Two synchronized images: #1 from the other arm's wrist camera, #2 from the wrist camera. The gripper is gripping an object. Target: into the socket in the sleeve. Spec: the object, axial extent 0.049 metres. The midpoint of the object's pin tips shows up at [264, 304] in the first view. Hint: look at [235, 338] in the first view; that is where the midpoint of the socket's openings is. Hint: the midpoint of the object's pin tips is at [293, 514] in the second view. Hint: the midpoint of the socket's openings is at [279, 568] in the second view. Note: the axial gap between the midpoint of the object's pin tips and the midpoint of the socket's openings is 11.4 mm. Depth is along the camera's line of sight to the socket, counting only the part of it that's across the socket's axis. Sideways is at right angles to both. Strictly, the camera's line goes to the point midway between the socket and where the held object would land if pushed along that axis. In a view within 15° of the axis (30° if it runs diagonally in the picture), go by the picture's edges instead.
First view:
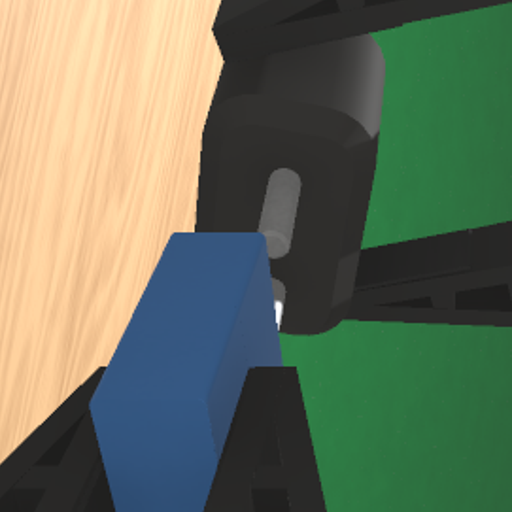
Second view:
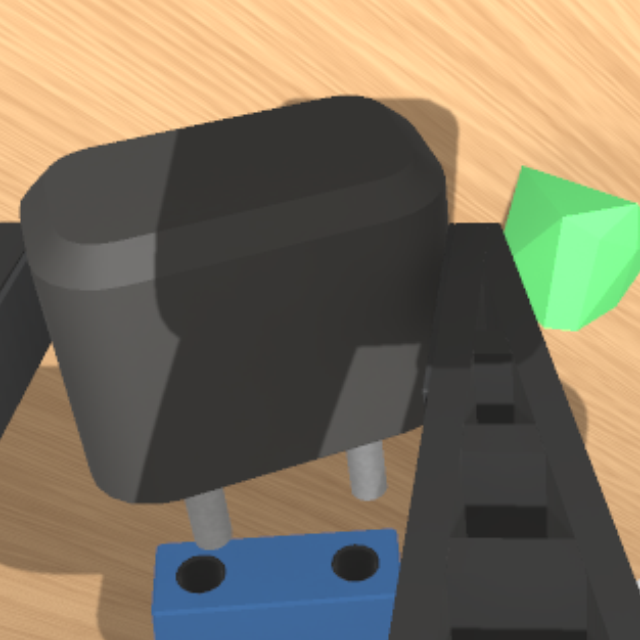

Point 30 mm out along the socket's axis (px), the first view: [273, 226]
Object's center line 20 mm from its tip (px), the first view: [281, 221]
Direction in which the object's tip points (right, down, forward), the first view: [0.04, 0.67, -0.74]
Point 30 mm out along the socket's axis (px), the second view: [273, 390]
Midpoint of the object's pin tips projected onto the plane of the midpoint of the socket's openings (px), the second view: [294, 577]
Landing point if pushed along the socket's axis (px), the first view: [249, 351]
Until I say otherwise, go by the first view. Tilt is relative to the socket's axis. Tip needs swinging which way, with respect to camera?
Toward the camera.
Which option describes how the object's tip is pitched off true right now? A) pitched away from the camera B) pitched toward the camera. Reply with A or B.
A
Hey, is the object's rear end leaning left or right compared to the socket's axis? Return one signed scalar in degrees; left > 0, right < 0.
4.2
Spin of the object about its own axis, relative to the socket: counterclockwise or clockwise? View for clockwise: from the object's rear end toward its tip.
Counterclockwise
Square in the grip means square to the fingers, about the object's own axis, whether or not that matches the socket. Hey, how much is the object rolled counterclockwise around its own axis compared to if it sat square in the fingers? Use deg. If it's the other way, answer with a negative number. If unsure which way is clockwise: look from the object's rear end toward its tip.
25.0
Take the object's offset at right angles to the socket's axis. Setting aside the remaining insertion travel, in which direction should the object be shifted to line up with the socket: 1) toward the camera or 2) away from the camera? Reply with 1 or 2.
1
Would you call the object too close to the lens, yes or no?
No
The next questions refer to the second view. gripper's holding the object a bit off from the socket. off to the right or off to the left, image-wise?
to the right
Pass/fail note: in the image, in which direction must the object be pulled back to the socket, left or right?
Left
